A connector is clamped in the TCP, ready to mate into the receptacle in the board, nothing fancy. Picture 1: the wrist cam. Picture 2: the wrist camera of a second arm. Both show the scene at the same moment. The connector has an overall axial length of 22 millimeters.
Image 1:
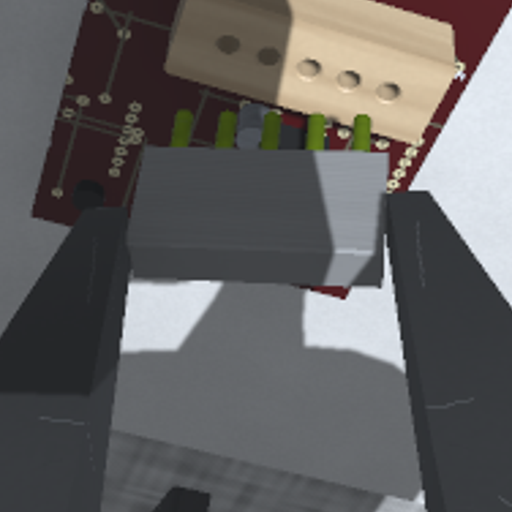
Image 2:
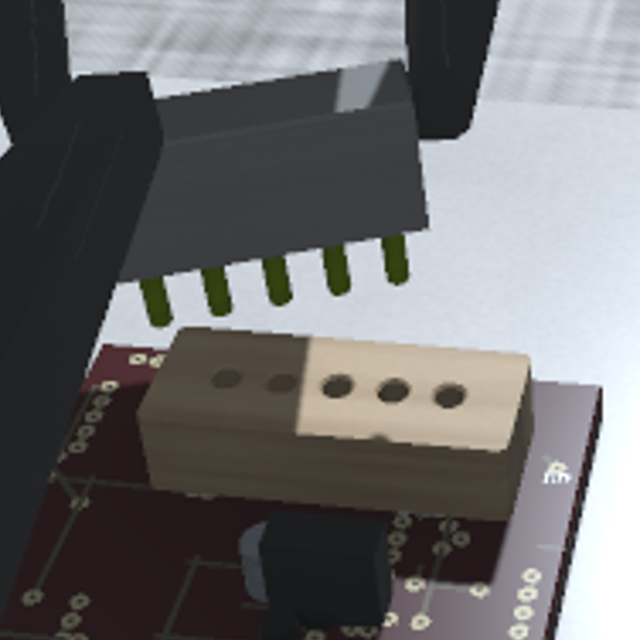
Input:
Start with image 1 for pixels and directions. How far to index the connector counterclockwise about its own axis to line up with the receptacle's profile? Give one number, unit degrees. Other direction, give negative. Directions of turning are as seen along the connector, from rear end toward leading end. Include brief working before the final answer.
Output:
Across its leading end, its midline runs from [176, 115] to [370, 120]
Matched to the receptacle, that would run from [179, 91] to [364, 144]
So it's rolled about 21° counterclockwise
Answer: -21

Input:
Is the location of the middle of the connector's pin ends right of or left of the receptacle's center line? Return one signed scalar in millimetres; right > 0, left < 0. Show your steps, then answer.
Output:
Leading end at [272, 118], receptacle at [308, 70]
Gap along the axis ≈ 10.1 mm
Pushed straight in, it lands at [277, 64]
Its miss has a component of 32.1 px left
Scale that way ≈ 8.37 px/mm
Offset = 32.1 / 8.37 = 3.8 mm
Answer: -3.8

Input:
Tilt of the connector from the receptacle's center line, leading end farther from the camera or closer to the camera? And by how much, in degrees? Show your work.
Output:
Leading end at [272, 118]
20 mm back along its center line: [255, 255]
If it were straight, that would be at [262, 242]
The difference has a component of 13.8 px farther from the camera
At about 6.79 px/mm, that's 13.8 / 6.79 = 2.0 mm
Its rear end leans asin(2.0 / 20) = 6° that way, so its leading end points closer to the camera
Answer: closer, 6°

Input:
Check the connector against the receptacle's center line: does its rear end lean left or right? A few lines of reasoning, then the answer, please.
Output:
Leading end at [272, 118]
20 mm back along its center line: [255, 255]
If it were straight, that would be at [262, 242]
The difference has a component of 6.3 px left
At about 9.7 px/mm, that's 6.3 / 9.7 = 0.6 mm
Its rear end leans asin(0.6 / 20) = 2° that way, so its leading end points right
Answer: left
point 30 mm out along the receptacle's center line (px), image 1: [299, 248]
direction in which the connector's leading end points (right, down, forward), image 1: [0.11, -0.78, 0.61]
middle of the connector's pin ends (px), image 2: [280, 298]
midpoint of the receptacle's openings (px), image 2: [337, 385]
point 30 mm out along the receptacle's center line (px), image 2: [301, 105]
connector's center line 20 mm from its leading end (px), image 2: [245, 121]
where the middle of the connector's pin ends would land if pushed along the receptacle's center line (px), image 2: [293, 386]
